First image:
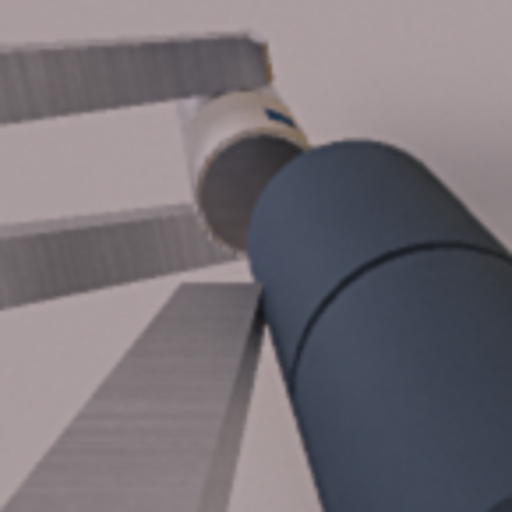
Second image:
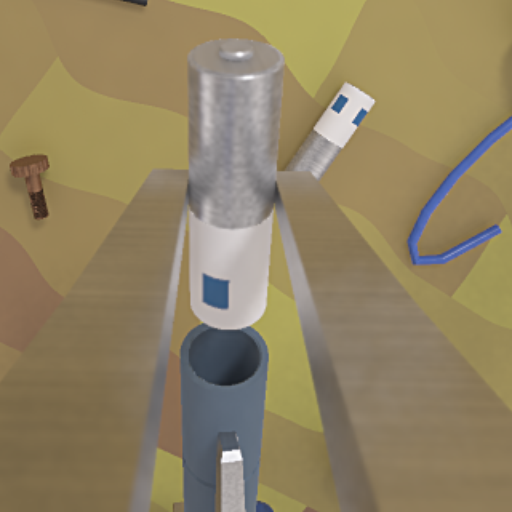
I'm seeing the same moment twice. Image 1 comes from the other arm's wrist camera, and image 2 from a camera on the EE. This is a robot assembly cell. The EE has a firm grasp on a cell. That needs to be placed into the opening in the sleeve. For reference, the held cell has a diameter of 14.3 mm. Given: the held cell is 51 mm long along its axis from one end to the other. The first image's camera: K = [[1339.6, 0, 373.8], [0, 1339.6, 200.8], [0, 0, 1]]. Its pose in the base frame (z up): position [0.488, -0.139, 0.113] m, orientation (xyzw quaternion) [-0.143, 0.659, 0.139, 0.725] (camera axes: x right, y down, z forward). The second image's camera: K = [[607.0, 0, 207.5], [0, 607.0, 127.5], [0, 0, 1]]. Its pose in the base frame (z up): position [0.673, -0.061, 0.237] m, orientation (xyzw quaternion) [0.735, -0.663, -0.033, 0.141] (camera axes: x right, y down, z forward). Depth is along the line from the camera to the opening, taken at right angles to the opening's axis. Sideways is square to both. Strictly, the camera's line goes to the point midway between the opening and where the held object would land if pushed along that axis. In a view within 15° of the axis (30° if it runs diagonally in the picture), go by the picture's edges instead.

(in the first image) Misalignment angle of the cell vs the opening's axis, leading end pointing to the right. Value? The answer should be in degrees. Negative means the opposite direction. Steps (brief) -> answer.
Leading end at [263, 195]
50 mm back along its center line: [228, 109]
If it were straight, that would be at [228, 109]
The difference has a component of 0.0 px to the left
At about 7.16 px/mm, that's 0.0 / 7.16 = 0.0 mm
Its rear end leans asin(0.0 / 50) = 0° that way
Final answer: 0
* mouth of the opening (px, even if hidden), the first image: [353, 243]
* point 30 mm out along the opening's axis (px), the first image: [309, 169]
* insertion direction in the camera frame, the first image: [0.18, 0.24, -0.95]
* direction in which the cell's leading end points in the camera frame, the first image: [0.18, 0.24, -0.95]
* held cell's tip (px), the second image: [228, 301]
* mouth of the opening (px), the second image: [224, 353]
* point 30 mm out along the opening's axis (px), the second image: [227, 246]
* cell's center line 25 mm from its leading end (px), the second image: [231, 193]
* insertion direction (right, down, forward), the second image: [-0.01, 0.86, 0.50]
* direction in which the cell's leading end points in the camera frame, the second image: [-0.01, 0.86, 0.50]
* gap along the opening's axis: 21.8 mm
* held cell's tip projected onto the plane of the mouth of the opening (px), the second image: [225, 377]
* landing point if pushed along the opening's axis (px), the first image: [286, 254]
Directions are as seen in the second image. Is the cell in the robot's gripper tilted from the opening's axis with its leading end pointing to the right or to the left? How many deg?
0 degrees
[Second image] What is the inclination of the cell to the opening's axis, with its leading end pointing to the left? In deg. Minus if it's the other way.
0
